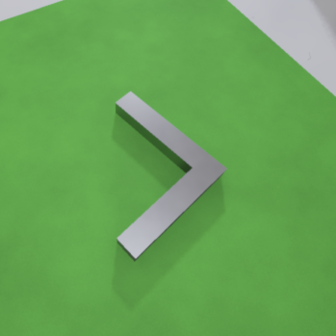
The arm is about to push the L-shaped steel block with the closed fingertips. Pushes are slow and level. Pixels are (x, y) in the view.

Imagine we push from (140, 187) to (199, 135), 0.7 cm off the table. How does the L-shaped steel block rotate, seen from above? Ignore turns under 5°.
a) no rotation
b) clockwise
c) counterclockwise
a
